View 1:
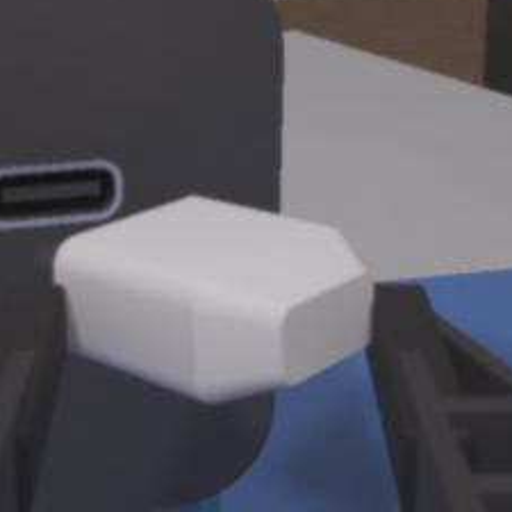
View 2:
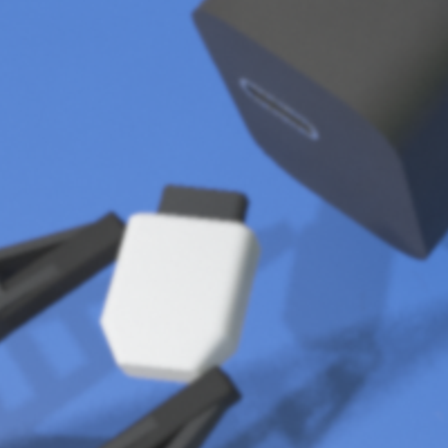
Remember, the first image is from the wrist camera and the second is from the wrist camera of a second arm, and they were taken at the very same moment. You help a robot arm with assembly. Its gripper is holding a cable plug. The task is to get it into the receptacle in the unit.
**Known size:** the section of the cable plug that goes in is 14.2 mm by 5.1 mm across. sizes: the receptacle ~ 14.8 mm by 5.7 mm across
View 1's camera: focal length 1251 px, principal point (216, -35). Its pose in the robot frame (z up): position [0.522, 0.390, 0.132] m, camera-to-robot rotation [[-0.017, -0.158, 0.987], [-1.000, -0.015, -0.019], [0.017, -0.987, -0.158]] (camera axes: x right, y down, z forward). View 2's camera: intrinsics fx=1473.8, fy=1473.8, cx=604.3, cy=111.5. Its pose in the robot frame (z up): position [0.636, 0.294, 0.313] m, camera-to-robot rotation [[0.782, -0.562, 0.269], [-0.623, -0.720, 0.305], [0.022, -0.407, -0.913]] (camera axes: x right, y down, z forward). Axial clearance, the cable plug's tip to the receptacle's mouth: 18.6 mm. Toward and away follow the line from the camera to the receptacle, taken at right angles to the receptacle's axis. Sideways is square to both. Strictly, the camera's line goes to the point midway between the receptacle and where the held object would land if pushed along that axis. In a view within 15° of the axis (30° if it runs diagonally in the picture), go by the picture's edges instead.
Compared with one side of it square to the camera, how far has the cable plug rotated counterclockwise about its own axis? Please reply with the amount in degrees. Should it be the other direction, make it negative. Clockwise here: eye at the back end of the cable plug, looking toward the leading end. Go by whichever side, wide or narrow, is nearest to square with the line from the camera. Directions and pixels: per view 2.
+17.6
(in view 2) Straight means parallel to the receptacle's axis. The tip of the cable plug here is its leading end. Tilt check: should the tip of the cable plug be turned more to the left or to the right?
right
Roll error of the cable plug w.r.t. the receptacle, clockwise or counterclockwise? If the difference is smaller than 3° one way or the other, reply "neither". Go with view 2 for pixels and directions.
neither
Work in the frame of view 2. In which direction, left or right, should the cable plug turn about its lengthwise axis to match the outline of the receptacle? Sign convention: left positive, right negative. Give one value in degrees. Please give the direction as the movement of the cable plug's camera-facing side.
-1.5
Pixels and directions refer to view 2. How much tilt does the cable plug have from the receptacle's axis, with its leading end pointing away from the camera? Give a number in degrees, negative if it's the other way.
+17.2
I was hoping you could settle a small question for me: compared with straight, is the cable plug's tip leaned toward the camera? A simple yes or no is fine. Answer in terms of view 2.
No
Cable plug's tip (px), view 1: (87, 255)
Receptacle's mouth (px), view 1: (52, 194)
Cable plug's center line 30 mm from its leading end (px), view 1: (318, 324)
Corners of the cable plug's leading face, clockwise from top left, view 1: (29, 250), (137, 213), (139, 260), (33, 300)
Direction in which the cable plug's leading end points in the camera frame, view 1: [-0.72, -0.03, 0.69]
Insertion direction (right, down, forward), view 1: [-0.31, -0.16, 0.94]
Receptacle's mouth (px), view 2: (279, 109)
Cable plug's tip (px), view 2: (207, 193)
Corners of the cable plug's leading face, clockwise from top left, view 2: (161, 182), (246, 191), (252, 204), (168, 195)
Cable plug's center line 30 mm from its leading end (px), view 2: (162, 366)
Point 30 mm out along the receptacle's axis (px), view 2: (160, 246)
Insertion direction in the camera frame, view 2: [0.57, -0.75, 0.35]
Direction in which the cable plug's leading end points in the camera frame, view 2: [0.10, -0.87, 0.48]
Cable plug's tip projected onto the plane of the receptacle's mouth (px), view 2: (279, 109)
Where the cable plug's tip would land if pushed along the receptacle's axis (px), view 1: (53, 195)
